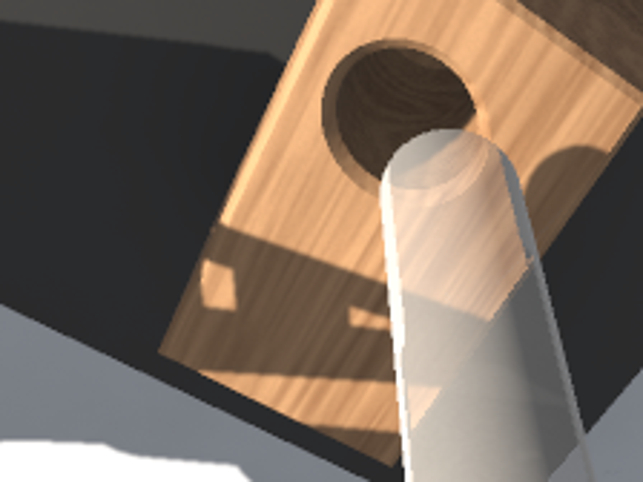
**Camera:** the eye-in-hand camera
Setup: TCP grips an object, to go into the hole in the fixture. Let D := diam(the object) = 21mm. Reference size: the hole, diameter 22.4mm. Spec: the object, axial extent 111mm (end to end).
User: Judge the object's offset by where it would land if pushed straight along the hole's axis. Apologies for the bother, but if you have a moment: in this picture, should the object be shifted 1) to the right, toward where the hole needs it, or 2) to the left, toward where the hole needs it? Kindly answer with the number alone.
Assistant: 2
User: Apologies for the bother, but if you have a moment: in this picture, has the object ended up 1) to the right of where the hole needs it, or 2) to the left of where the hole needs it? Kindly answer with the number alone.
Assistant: 1
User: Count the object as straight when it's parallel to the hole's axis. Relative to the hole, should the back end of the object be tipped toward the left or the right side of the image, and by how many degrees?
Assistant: Toward the left side, 9 degrees
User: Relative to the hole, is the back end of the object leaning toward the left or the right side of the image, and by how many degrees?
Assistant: Toward the right side, 9 degrees
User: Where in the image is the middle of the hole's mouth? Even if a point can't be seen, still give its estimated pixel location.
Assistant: (406, 127)
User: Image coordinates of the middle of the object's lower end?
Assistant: (451, 196)
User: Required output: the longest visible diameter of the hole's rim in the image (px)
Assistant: 152 px
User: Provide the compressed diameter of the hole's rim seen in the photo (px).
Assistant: 133 px
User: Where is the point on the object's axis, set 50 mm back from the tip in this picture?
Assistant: (485, 394)
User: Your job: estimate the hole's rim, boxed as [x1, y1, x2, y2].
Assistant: [333, 52, 477, 195]
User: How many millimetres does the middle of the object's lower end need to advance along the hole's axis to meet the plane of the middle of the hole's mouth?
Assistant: 15.5 mm
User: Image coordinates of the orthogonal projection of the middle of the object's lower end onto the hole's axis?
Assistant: (395, 174)
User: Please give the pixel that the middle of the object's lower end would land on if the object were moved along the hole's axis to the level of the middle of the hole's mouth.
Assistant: (459, 148)
